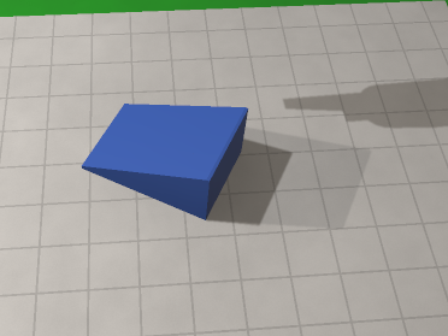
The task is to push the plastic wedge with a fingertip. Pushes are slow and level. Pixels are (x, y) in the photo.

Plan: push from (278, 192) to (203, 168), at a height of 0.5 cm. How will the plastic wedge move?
It slides along with almost no turn.
